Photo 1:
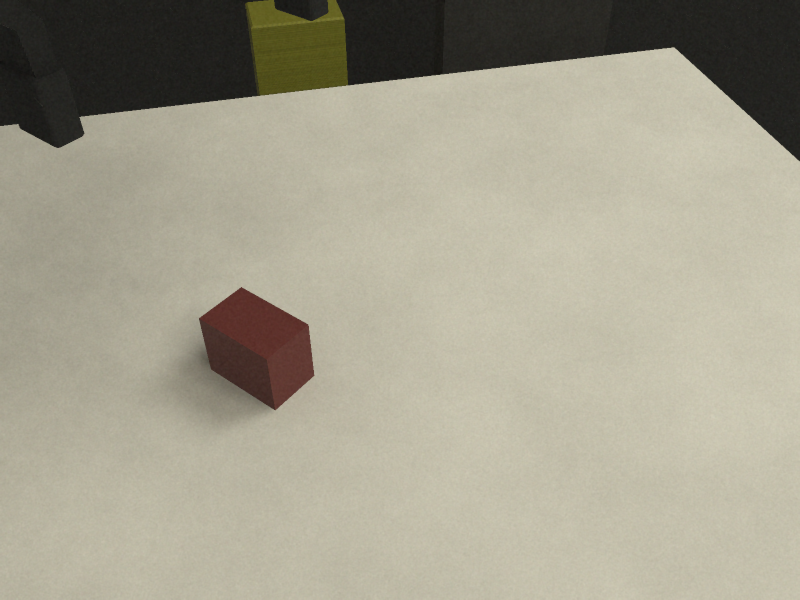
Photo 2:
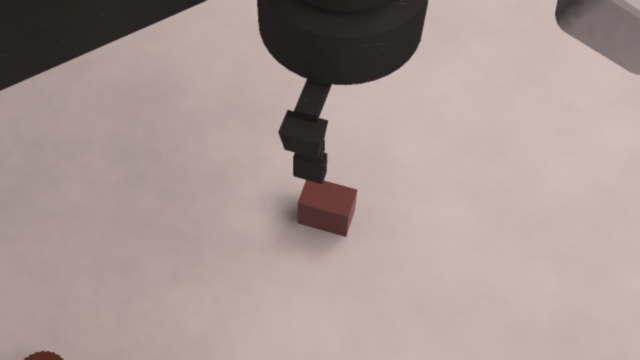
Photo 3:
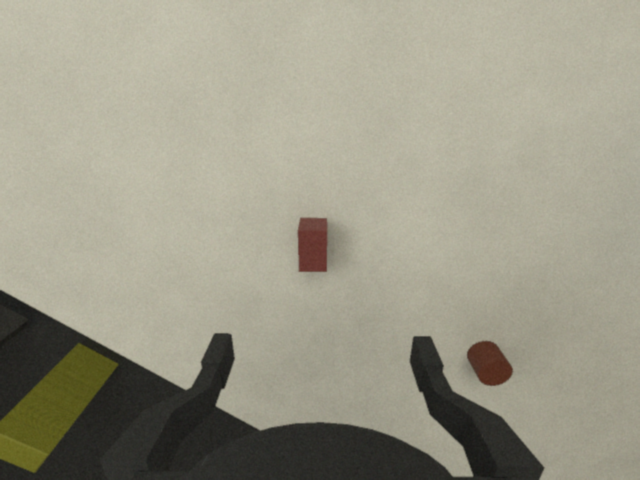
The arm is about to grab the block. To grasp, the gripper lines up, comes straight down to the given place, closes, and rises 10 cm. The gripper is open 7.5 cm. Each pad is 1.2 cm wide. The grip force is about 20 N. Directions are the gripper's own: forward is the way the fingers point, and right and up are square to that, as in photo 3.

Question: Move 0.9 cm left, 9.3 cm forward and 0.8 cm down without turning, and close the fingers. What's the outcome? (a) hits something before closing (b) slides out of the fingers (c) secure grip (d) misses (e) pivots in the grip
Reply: d

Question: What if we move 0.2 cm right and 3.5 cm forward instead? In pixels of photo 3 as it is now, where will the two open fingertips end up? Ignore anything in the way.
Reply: (255, 299) and (398, 301)

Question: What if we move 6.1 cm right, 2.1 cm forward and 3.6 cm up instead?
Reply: (377, 249) and (550, 251)

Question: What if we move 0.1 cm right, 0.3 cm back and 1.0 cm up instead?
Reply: (231, 333) and (417, 335)

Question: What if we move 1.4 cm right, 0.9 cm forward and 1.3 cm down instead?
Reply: (271, 355) and (433, 358)

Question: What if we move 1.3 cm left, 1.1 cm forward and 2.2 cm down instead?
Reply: (217, 365) and (371, 367)

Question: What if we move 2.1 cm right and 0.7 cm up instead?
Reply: (281, 334) and (462, 336)

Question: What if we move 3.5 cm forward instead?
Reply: (250, 299) and (394, 301)

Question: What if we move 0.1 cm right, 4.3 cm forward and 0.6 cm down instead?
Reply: (255, 300) and (391, 302)
